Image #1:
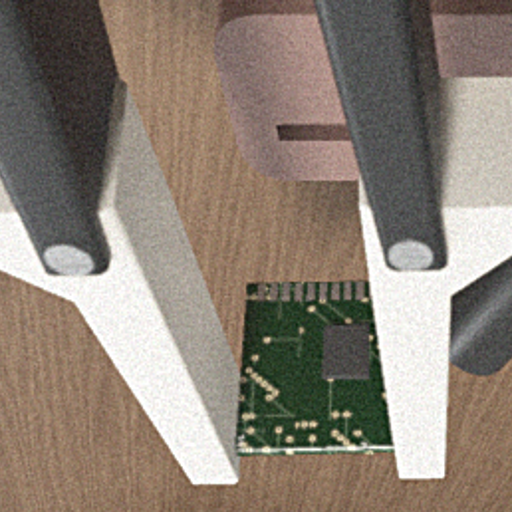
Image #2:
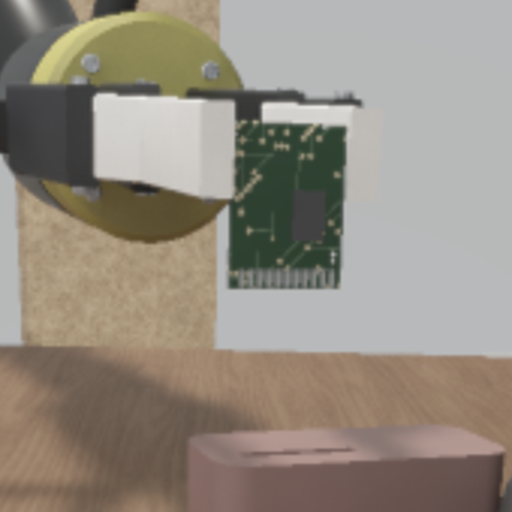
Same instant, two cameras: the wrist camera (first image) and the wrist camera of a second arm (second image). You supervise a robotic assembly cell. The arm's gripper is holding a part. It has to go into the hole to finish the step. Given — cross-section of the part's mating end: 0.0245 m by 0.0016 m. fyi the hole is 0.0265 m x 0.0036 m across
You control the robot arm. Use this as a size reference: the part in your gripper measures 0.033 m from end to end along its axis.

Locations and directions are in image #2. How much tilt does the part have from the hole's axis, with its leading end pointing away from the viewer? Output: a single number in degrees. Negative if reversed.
0

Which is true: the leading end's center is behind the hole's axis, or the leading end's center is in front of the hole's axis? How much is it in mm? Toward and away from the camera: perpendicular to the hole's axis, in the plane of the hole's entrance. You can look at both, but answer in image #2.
In front, 1 mm

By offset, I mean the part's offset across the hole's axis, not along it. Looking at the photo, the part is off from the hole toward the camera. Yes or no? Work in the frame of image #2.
Yes

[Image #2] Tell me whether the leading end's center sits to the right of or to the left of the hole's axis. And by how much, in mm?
Left, 4 mm

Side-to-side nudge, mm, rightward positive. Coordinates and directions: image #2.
4 mm
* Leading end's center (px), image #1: (322, 284)
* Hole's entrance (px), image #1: (352, 132)
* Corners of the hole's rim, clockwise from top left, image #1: (275, 124), (425, 123), (426, 140), (279, 141)
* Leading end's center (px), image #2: (284, 289)
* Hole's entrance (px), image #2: (298, 452)
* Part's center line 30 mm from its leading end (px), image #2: (289, 136)
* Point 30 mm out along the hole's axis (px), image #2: (303, 313)
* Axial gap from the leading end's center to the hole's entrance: 35 mm
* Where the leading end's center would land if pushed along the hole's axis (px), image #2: (279, 452)
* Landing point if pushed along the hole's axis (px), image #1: (327, 131)
